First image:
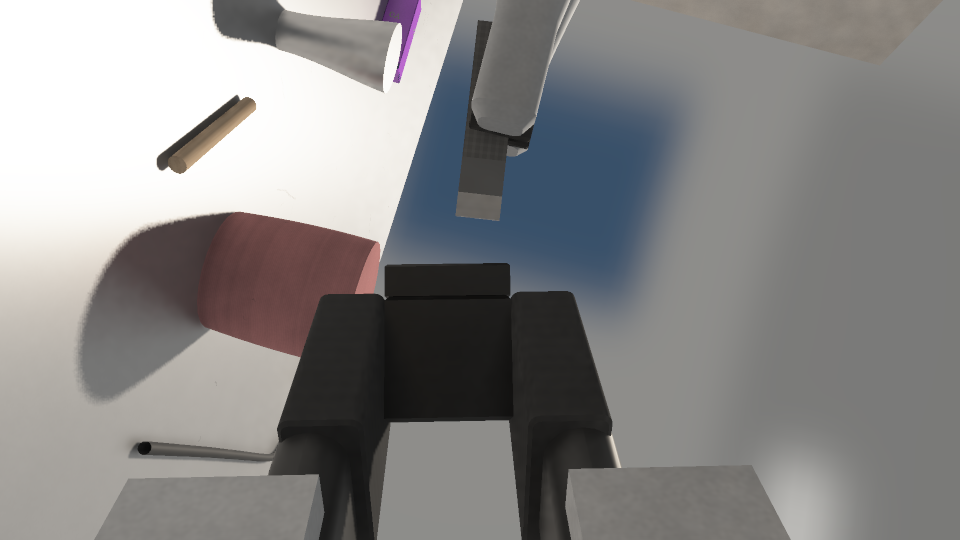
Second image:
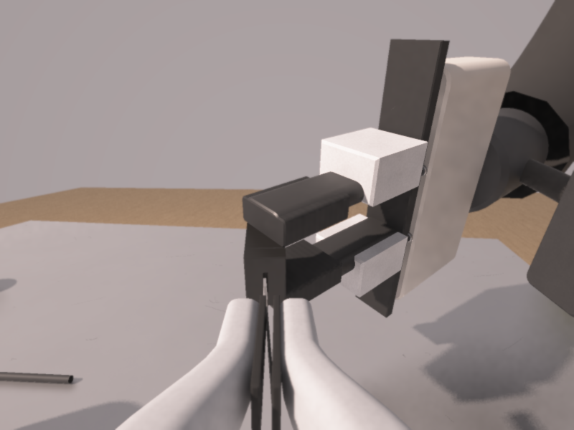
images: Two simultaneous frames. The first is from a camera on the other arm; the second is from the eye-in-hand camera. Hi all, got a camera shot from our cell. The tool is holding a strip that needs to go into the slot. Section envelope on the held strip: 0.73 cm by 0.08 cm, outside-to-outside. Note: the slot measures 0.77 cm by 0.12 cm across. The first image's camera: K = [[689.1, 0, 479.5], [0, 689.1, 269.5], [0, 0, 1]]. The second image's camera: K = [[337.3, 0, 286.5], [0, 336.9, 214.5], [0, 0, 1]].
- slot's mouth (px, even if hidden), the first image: (448, 269)
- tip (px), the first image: (477, 218)
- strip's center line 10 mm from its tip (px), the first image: (484, 159)
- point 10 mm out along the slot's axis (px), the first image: (447, 209)
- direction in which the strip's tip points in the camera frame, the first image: [-0.11, 0.99, -0.09]
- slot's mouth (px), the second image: (265, 283)
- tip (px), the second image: (264, 289)
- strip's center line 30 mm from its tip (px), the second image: (271, 373)
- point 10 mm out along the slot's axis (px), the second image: (265, 306)
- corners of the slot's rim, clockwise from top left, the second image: (263, 273), (267, 273), (267, 292), (263, 292)
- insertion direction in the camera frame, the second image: [-0.05, -0.48, 0.88]
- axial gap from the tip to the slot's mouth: 8 mm
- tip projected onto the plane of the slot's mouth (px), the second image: (264, 270)
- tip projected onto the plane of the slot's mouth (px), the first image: (478, 268)
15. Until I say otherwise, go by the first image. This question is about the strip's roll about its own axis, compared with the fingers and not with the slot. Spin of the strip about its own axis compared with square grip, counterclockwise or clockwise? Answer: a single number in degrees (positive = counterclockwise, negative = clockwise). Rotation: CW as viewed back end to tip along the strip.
1
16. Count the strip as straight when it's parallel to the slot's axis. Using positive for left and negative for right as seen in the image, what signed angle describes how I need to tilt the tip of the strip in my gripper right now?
-7°
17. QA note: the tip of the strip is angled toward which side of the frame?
Left
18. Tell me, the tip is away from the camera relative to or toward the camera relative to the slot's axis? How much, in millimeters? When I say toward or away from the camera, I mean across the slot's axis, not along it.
0 mm
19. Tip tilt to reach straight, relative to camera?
3° toward the camera.
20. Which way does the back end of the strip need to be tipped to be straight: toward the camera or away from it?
The back end needs to be tipped away from the camera.
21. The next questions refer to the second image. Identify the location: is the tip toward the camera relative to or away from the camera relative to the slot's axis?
toward
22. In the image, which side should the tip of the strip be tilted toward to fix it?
Right
